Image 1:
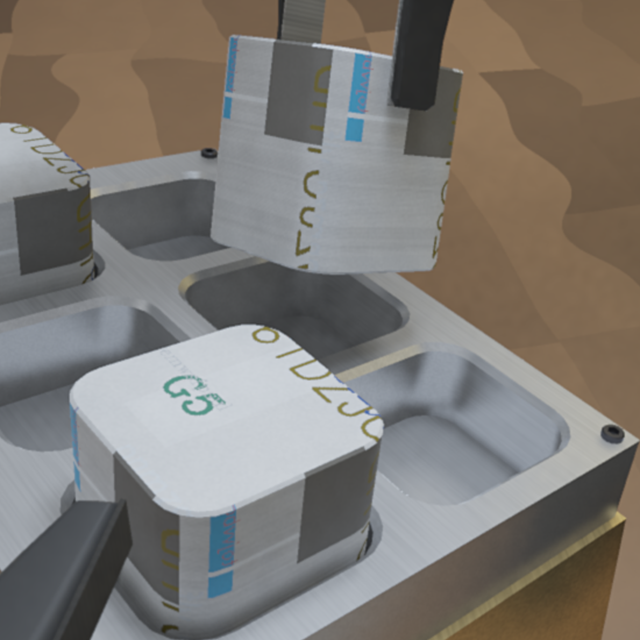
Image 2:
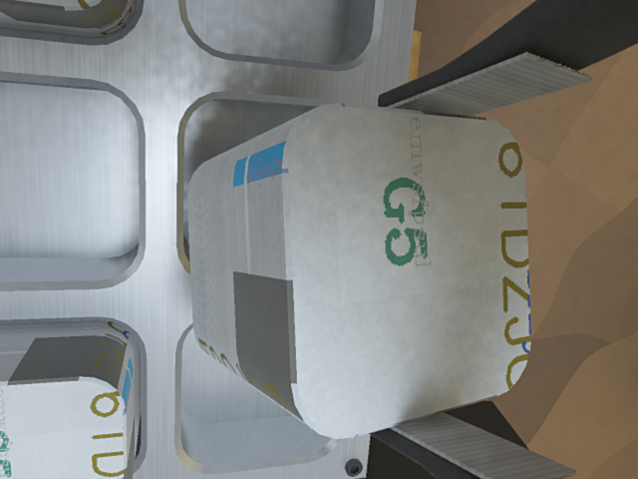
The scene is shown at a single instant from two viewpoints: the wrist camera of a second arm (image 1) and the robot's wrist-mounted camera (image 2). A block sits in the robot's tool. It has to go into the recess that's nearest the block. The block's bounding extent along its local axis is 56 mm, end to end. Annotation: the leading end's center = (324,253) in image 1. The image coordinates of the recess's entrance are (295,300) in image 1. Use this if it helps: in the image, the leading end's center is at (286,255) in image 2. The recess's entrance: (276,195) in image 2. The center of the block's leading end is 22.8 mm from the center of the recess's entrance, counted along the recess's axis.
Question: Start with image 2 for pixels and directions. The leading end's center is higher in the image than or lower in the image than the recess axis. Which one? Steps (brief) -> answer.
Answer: Leading end at (286,255), recess at (276,195)
Gap along the axis ≈ 22.8 mm
Pushed straight in, it lands at (271,235)
Its miss has a component of 39.8 px toward the bottom of the picture
Scale that way ≈ 3.21 px/mm
Offset = 39.8 / 3.21 = 12.4 mm
=> lower

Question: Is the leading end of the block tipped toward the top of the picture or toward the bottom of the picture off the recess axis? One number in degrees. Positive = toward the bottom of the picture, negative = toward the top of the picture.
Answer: 13

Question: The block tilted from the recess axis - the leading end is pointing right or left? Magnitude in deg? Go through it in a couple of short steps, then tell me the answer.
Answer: Leading end at (286,255)
50 mm back along its center line: (404,262)
If it were straight, that would be at (345,333)
The difference has a component of 63.9 px right
At about 5.36 px/mm, that's 63.9 / 5.36 = 11.9 mm
Its rear end leans asin(11.9 / 50) = 14° that way, so its leading end points left
=> left, 14°

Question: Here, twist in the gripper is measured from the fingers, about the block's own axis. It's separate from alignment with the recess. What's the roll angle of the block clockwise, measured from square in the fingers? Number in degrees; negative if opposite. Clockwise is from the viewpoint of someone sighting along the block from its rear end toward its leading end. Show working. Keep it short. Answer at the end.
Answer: Across its leading end, its midline runs from (282,160) to (290,349)
Square in the fingers, that would run from (292,161) to (280,350)
So it's rolled about 7° counterclockwise
=> -7

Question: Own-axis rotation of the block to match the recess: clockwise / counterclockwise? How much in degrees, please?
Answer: clockwise, 1°

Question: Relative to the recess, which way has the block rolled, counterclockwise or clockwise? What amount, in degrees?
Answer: counterclockwise, 1°
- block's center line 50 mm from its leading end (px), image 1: (345,76)
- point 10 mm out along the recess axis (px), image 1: (297,272)
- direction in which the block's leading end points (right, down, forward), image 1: [-0.15, 0.97, 0.21]
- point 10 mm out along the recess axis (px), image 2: (282,200)
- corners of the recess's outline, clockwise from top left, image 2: (184,94), (367,110), (352,278), (182,281)
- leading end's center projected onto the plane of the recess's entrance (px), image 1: (317,320)

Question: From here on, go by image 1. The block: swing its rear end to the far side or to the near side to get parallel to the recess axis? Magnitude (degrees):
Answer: near side, 19°

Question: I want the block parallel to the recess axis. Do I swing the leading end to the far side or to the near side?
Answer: far side
